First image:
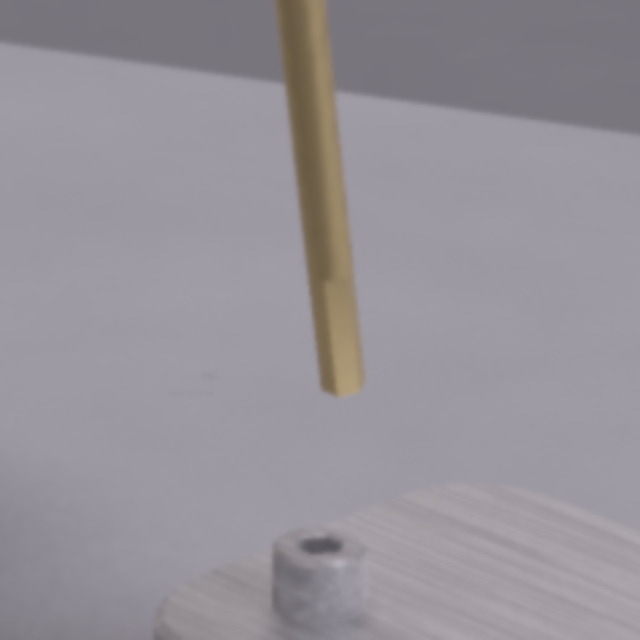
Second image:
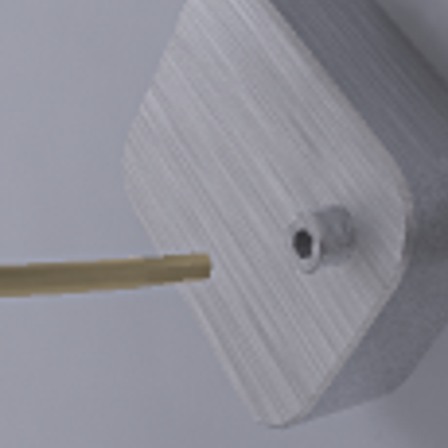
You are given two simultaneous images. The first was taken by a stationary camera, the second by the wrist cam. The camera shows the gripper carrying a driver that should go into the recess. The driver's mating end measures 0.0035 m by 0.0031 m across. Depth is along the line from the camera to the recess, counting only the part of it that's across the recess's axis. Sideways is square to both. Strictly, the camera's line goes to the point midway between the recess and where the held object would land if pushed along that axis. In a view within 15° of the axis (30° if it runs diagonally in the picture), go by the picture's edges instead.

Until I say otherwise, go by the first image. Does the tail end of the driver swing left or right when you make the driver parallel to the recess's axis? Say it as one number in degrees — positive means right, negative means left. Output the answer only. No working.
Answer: 6.5
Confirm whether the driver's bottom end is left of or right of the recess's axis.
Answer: right
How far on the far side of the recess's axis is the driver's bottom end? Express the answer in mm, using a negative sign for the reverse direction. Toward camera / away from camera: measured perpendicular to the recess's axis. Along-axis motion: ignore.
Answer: 0.2
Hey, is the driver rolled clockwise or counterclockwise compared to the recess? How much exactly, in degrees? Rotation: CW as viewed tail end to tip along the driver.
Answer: 0.0°
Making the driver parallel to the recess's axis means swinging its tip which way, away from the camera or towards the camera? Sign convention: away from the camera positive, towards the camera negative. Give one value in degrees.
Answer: -6.7
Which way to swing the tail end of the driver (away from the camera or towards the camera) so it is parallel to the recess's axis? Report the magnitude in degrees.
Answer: away, 6.7°
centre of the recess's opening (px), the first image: (319,543)
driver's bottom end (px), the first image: (343,387)
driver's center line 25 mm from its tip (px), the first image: (309,83)
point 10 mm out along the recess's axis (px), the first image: (320,426)
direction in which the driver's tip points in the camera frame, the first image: [0.15, 0.83, 0.53]
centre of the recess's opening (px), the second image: (302,244)
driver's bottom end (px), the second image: (204,267)
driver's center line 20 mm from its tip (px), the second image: (65,277)
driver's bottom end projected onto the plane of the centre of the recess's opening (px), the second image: (293,245)
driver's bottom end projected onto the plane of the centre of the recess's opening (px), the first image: (341,543)
